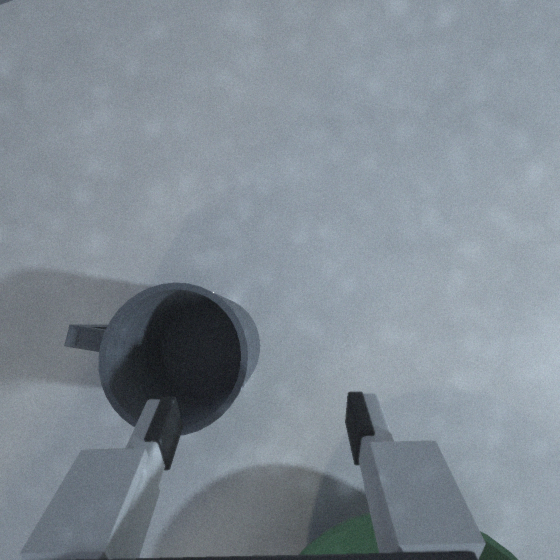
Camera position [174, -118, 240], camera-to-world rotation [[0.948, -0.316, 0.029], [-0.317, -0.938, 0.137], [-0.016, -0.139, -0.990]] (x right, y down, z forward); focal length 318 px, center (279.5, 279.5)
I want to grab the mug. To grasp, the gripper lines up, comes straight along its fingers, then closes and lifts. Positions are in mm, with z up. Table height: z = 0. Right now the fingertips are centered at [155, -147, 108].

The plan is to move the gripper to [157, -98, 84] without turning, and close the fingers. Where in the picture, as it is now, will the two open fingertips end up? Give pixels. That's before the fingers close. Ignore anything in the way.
[172, 299] and [305, 294]

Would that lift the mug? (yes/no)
no
